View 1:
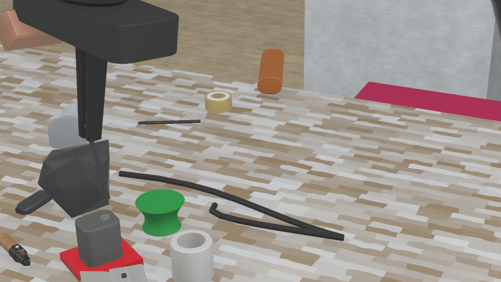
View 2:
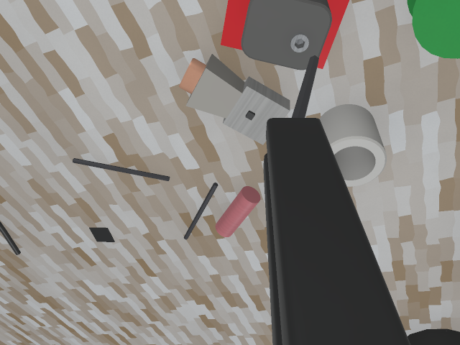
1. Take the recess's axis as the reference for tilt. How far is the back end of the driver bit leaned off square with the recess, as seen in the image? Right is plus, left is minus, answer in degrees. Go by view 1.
-9°

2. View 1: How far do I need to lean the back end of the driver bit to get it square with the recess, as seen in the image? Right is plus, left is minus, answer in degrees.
9°

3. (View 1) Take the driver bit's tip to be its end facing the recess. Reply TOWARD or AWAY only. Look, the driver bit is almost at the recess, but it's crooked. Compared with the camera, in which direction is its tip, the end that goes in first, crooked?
AWAY

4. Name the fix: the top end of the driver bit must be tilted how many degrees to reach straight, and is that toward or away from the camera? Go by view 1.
3 degrees away from the camera

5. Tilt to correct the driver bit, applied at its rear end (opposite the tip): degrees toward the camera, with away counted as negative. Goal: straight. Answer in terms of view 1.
-3°

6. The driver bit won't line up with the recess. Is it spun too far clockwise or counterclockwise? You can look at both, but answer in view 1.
It's spun 11° too far counterclockwise.

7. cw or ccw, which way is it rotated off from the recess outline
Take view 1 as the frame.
ccw

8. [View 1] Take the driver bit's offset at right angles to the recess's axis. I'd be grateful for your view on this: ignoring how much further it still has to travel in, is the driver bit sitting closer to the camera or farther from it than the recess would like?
farther

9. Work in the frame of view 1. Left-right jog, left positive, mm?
3.9 mm
